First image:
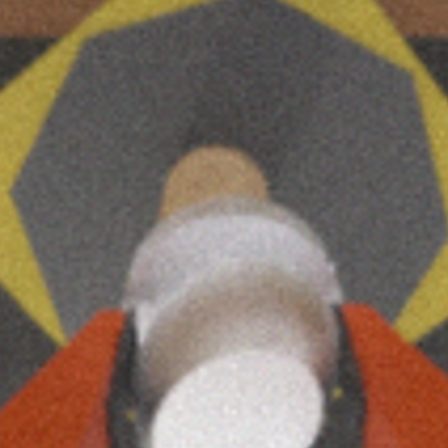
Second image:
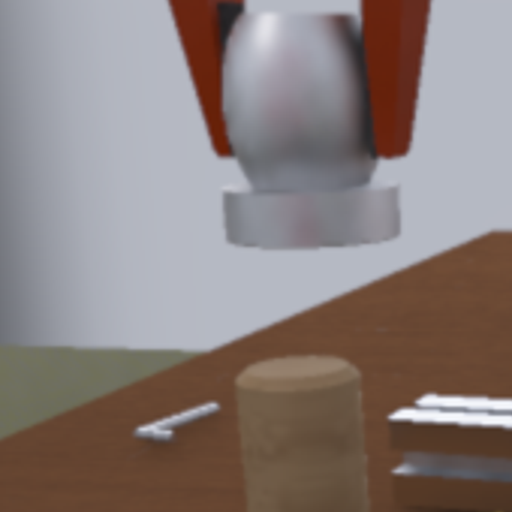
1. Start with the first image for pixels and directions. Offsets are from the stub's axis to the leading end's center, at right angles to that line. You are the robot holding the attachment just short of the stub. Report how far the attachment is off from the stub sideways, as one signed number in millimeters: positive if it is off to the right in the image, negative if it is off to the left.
+3 mm
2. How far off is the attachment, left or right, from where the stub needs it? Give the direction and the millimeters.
3 mm right
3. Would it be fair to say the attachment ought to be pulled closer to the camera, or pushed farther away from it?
pushed
